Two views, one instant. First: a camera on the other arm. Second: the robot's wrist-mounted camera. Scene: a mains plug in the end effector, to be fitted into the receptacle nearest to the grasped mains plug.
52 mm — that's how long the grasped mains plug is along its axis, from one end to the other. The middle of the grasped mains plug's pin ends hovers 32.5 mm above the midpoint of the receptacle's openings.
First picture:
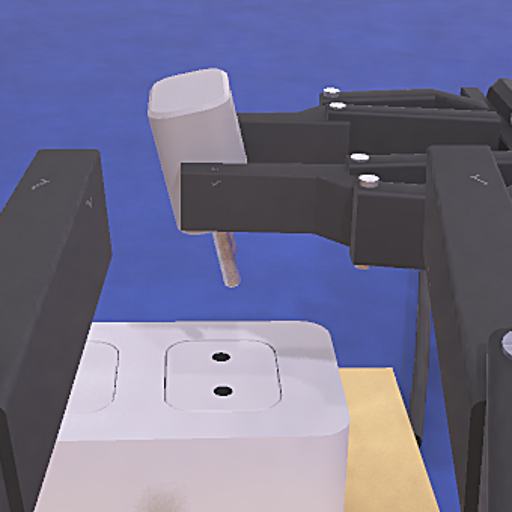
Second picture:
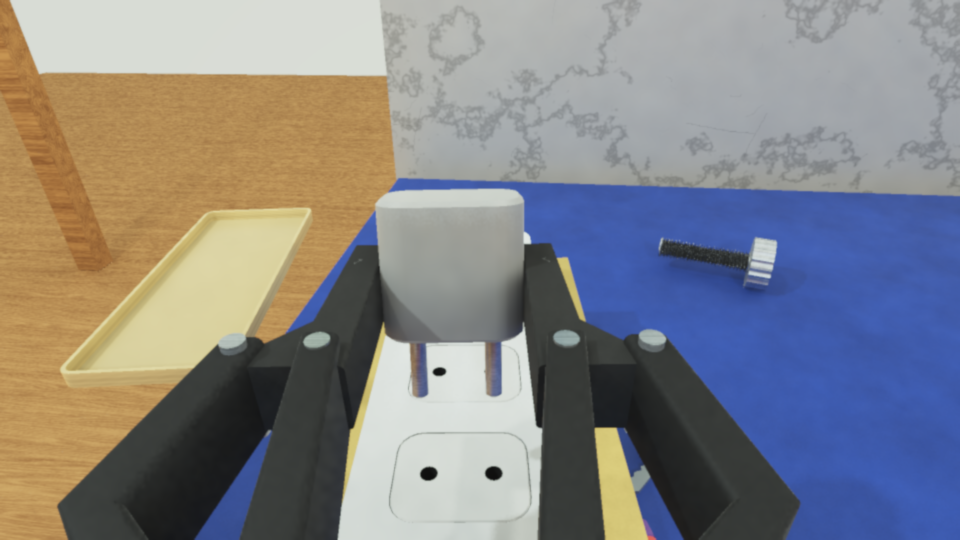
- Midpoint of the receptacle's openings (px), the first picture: (222, 373)
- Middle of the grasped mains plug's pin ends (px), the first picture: (231, 268)
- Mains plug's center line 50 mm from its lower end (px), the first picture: (189, 96)
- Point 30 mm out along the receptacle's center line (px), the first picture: (223, 277)
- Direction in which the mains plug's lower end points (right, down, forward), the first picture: [0.19, 0.90, 0.39]
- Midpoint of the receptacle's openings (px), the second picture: (461, 473)
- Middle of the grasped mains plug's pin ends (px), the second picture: (457, 394)
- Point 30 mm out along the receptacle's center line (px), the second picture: (457, 396)
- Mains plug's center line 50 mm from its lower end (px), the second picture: (450, 203)
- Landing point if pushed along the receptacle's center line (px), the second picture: (461, 479)
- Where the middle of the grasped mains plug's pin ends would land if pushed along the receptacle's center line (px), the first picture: (229, 373)
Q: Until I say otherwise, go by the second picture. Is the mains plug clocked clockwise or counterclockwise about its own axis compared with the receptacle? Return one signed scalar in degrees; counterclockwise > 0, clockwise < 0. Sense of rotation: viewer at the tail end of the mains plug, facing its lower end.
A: 0
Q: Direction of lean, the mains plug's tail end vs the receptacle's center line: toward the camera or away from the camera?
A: Away
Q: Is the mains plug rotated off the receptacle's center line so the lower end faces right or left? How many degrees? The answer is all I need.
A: Left, 1 degree
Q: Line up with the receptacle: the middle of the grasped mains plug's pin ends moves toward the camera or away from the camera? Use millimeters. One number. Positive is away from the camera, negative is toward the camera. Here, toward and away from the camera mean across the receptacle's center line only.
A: 2.2
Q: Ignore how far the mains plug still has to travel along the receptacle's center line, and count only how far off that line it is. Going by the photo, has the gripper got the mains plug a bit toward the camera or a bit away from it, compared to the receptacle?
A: A bit toward the camera, 2.2 mm.
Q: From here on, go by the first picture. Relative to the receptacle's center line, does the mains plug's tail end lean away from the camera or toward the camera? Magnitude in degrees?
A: Toward, 1 degree
